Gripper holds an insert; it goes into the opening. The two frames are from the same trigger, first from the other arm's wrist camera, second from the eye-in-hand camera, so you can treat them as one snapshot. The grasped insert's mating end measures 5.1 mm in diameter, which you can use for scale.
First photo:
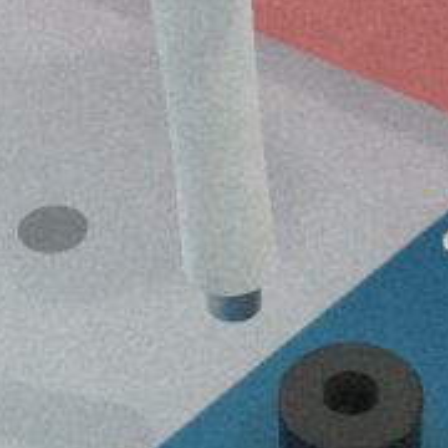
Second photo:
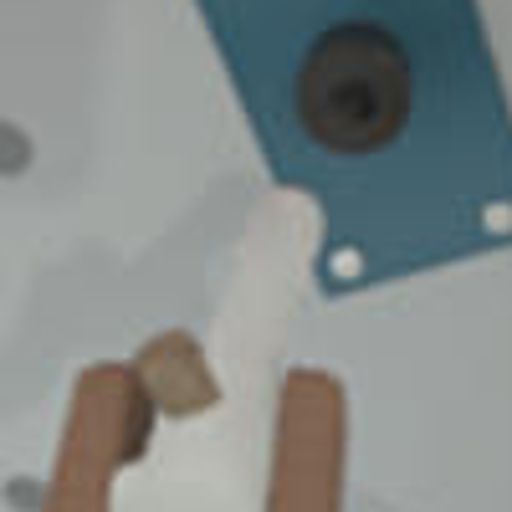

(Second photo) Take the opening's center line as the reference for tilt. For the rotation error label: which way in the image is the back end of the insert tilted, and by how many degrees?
Left, 2°

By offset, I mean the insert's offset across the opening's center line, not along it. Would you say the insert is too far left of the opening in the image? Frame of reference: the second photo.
Yes

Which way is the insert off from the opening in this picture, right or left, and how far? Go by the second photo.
Left, 4.6 mm

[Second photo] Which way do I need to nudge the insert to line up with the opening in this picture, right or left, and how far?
Right, 4.6 mm

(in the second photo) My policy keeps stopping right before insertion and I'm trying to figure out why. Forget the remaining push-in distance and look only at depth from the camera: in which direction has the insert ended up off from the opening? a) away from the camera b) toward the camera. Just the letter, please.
a

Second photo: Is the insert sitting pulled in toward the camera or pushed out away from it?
Pushed out away from the camera, 9.6 mm.
